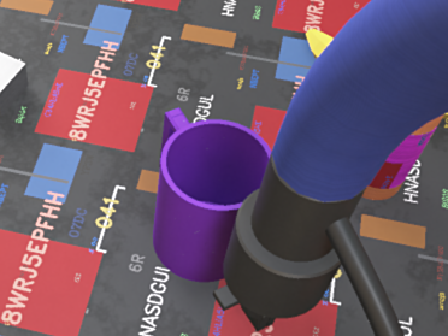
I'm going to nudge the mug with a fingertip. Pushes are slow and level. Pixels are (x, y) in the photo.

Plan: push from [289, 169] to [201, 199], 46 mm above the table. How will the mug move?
It slides along with almost no turn.
